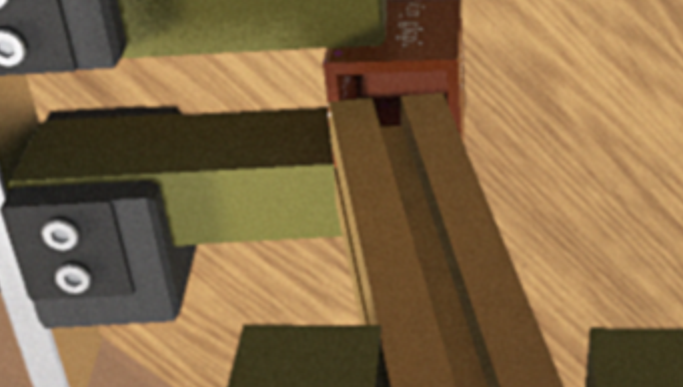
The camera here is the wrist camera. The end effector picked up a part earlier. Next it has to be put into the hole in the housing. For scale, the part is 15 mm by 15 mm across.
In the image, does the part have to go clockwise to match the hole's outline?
No.
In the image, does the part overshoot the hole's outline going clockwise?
Yes.
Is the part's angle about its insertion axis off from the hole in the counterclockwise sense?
No.
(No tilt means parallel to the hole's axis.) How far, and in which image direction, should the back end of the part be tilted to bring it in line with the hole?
11° to the left
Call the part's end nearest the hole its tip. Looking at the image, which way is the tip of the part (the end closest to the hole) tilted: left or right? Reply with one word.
left
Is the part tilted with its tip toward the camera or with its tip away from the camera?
It's tilted 4° with its tip away from the camera.
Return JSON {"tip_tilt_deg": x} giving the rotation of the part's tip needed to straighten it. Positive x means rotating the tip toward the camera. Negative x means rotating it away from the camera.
{"tip_tilt_deg": 4}
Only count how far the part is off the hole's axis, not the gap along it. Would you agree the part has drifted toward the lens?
Yes
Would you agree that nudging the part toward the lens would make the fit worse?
Yes
